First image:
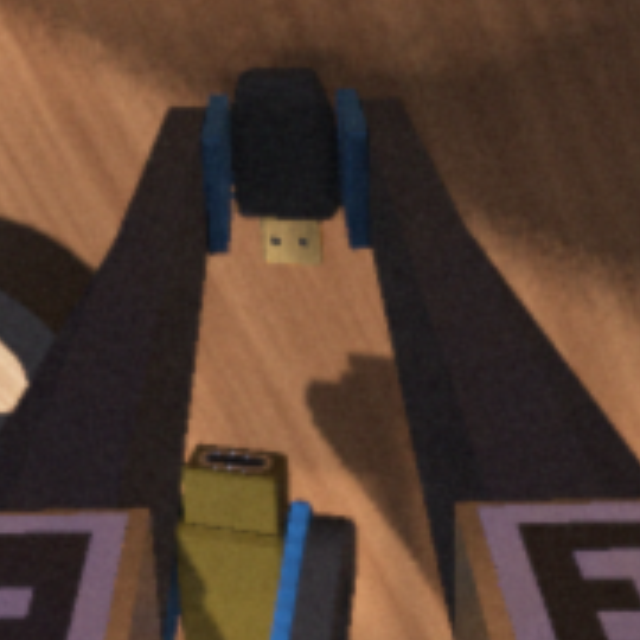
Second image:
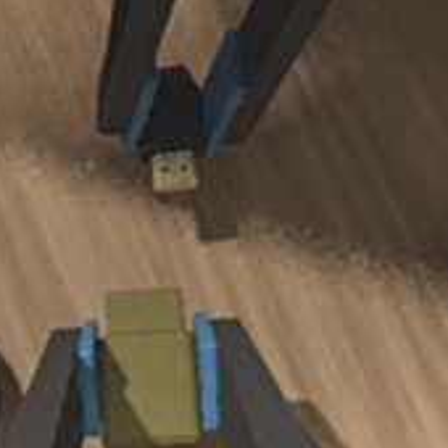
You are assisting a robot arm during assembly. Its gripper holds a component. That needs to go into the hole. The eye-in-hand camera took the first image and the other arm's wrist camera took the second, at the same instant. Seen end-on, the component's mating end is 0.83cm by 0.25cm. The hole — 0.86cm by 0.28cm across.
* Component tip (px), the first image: x=294, y=261
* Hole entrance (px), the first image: x=234, y=460
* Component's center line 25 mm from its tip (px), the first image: x=277, y=77
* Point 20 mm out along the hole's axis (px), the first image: x=226, y=322
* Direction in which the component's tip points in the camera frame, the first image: [0.11, 0.94, 0.33]
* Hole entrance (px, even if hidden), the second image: x=143, y=297
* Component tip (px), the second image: x=176, y=187
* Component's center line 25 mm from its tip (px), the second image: x=164, y=75
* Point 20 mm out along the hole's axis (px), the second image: x=137, y=198
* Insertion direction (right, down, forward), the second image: [0.03, 0.93, -0.36]
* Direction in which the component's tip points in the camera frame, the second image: [0.07, 0.95, -0.30]
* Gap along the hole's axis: 26.2 mm
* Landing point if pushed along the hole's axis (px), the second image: x=186, y=311
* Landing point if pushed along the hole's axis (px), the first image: x=301, y=440
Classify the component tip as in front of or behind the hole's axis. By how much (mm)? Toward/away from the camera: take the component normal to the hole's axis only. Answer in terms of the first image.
Behind, 4.5 mm
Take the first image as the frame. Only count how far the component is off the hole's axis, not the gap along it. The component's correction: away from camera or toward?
Toward the camera.
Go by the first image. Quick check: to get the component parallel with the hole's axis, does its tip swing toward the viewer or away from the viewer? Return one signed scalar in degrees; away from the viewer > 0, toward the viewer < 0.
-3
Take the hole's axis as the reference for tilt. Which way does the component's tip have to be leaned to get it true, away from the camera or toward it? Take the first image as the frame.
Toward
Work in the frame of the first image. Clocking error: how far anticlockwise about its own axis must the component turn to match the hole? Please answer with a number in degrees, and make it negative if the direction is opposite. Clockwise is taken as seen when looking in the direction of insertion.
3
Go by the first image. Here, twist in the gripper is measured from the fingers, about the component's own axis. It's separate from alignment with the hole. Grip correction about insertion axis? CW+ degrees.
-17°
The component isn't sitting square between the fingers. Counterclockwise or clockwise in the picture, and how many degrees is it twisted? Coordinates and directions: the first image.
Clockwise, 17°
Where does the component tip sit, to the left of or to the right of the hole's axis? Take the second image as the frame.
Right
